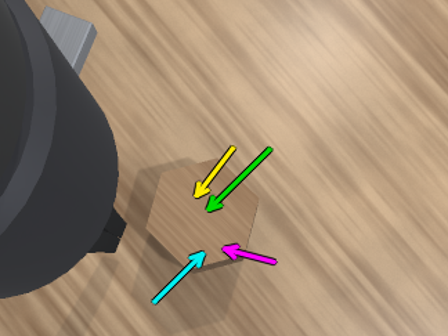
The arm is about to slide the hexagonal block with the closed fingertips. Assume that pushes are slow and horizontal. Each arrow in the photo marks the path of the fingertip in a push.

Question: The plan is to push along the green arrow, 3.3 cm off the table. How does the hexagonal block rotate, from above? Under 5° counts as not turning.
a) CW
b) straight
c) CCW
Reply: b
